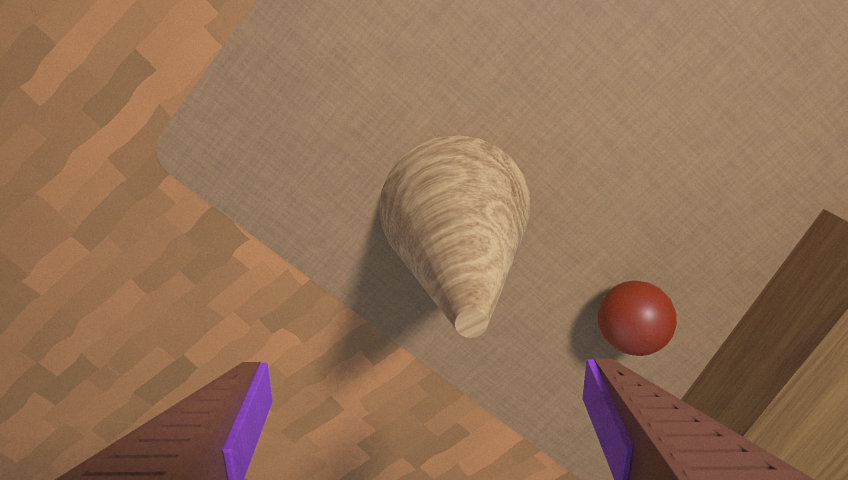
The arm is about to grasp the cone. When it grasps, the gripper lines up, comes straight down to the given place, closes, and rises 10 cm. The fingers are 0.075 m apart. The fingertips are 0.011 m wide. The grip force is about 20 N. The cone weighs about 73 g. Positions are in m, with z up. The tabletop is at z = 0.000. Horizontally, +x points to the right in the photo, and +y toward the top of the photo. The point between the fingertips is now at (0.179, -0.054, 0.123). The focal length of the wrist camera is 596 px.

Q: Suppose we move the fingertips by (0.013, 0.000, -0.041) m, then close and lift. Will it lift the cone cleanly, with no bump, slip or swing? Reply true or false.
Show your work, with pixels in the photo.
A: Open fingertips: (343, 298) and (591, 296)
Their height above the table: 0.081 m
Way in: clear.
The fingers overlap it by 0.014 m from their tips.
Width at the pads: 0.016 m
Once gripped, the pads press on it about 15° from head-on.
Weight: about 73 g
Center of mass: (458, 234), 0.001 m horizontally from the middle of where it's gripped
The pads can hold that.
Answer: true
